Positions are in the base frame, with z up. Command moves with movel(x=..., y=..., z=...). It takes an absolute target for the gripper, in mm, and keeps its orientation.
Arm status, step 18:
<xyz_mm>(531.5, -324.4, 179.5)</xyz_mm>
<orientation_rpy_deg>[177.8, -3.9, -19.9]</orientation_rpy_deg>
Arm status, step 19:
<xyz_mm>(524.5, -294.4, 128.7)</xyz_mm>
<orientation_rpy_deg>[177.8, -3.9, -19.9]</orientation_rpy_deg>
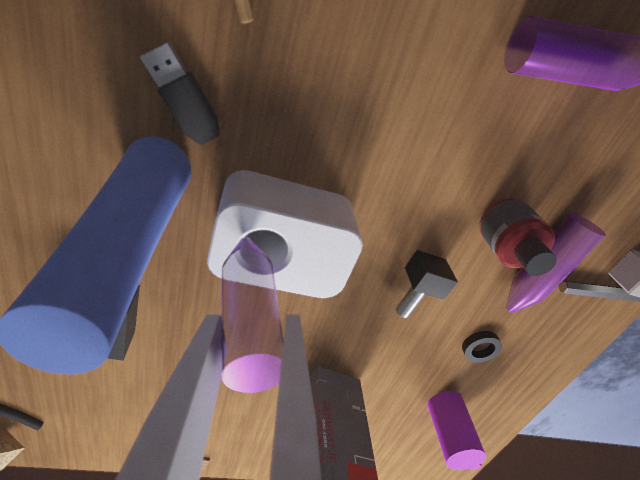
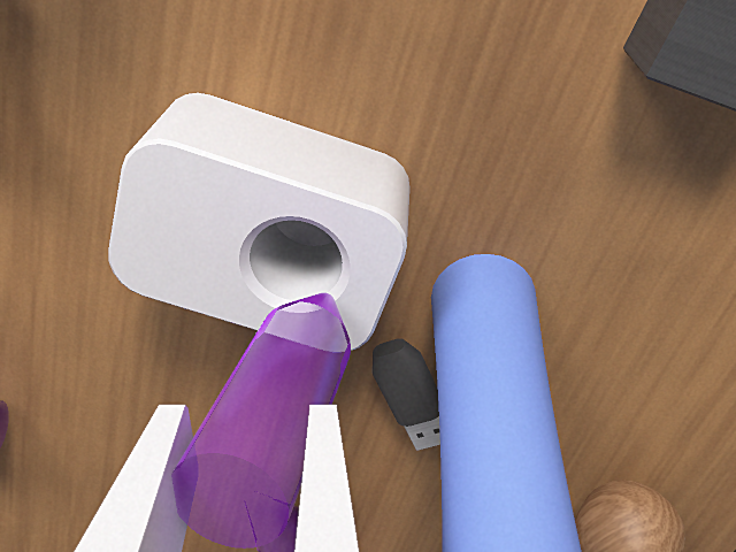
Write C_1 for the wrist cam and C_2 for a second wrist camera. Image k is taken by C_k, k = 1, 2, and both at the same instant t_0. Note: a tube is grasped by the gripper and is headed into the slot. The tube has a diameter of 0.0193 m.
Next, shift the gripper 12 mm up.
movel(x=524.5, y=-294.4, z=140.7)
